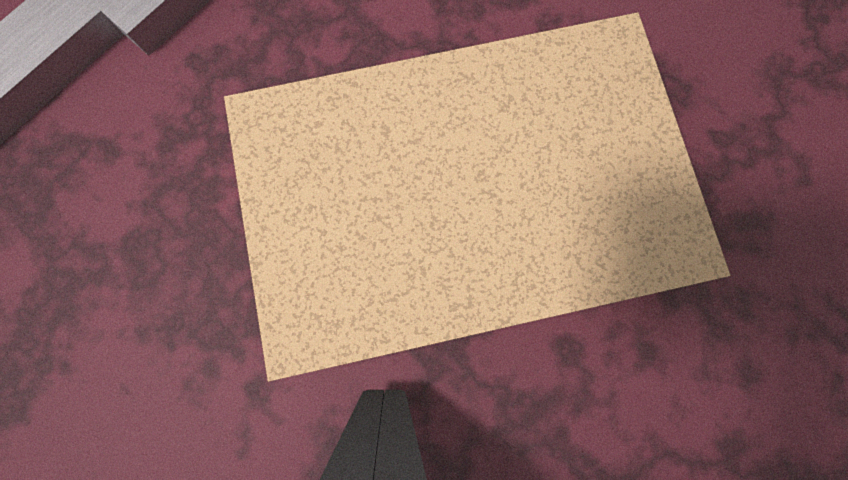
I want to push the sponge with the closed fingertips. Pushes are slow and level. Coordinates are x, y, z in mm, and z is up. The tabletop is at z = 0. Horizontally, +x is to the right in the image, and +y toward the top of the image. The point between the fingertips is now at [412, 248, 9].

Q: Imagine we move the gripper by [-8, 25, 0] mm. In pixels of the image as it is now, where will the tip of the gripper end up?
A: [355, 295]

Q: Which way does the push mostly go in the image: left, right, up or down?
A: up

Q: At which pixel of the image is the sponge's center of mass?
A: [462, 200]

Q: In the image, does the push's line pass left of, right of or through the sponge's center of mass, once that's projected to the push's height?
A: Left of it

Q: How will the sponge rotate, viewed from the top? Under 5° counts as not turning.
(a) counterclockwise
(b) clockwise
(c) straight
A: b
